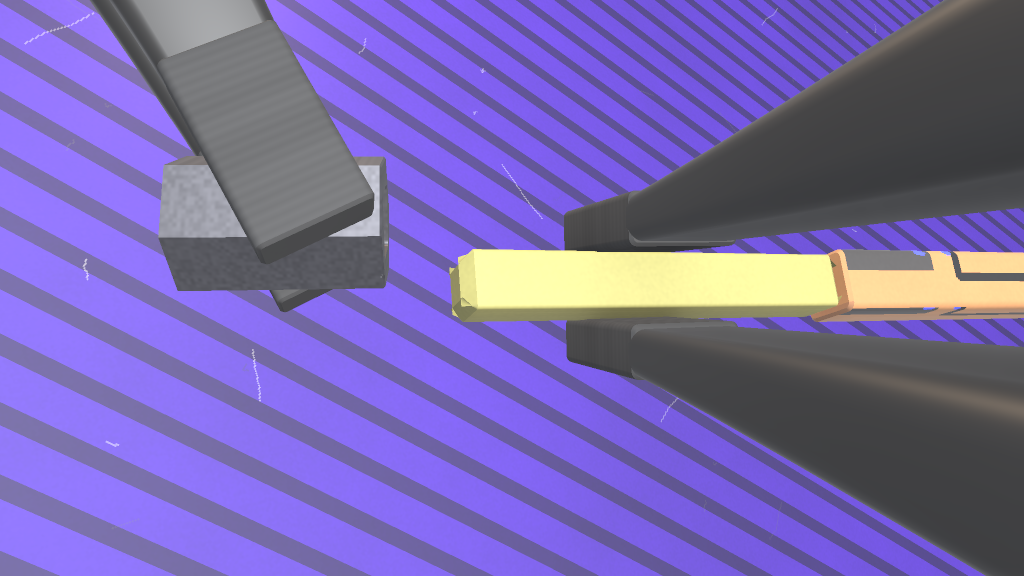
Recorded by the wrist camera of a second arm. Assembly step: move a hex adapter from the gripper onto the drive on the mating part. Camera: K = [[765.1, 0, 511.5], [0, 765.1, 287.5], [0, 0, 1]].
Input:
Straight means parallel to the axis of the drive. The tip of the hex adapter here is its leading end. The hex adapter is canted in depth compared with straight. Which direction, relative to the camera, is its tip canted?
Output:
Toward the camera
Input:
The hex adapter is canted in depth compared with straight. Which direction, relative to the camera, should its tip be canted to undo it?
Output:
Away from the camera
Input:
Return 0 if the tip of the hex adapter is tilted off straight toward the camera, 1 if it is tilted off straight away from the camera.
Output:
0
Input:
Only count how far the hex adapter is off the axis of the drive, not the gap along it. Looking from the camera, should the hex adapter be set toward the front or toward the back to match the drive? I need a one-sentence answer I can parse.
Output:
It should be set toward the front.
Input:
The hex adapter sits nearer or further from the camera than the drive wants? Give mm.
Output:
Further, 3 mm.
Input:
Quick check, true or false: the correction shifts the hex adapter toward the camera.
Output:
True
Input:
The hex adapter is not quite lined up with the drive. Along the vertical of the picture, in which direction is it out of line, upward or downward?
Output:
Upward
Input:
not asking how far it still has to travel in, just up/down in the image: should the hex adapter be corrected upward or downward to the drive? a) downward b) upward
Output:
a
